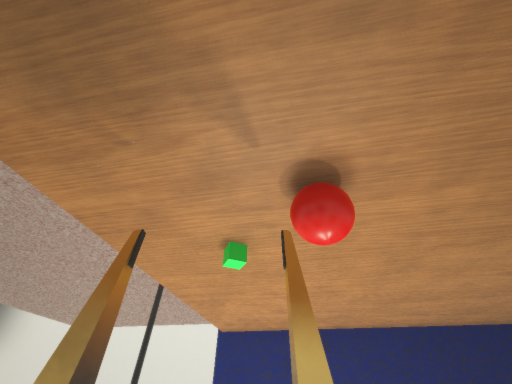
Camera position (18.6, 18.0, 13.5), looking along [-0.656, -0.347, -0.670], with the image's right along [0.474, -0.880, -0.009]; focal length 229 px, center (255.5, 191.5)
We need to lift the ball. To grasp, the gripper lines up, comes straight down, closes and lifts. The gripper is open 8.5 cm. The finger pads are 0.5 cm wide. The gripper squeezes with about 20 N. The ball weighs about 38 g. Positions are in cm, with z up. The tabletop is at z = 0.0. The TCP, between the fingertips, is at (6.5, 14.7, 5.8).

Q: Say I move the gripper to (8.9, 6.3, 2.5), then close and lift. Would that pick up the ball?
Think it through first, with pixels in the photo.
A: Open fingertips: (276, 208) and (385, 209)
Their height above the table: 2.5 cm
Way in: clear.
The fingers overlap it by 2.4 cm from their tips.
Width at the pads: 4.8 cm
Once gripped, the pads press on it about 10° from head-on.
Weight: about 38 g
Center of mass: (321, 213), 0.7 cm horizontally from the middle of where it's gripped
The pads can hold that.
Answer: Yes.

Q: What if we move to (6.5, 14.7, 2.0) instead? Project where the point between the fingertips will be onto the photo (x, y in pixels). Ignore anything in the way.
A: (219, 186)

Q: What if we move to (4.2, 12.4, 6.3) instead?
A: (230, 261)

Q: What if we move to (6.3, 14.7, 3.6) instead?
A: (216, 205)

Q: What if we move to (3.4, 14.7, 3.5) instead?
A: (202, 224)

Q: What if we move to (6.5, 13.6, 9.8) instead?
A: (221, 301)

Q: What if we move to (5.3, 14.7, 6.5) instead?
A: (204, 249)

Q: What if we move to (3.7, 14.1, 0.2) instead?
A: (216, 193)

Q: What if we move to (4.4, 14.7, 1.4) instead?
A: (211, 196)
